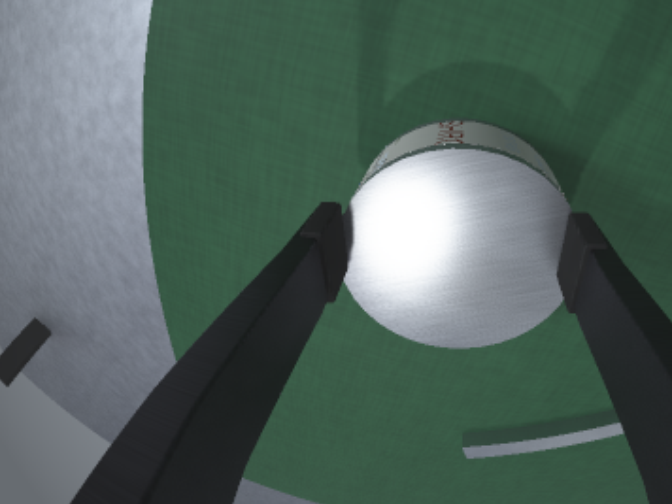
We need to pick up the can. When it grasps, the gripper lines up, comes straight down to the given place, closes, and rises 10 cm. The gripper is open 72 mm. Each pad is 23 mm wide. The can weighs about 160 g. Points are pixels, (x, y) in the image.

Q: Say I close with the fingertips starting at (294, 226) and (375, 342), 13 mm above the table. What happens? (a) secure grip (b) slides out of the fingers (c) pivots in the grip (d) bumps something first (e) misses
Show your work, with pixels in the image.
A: Way in: clear.
Between the pads: nothing. They close 9 mm to the side of it.
Answer: e
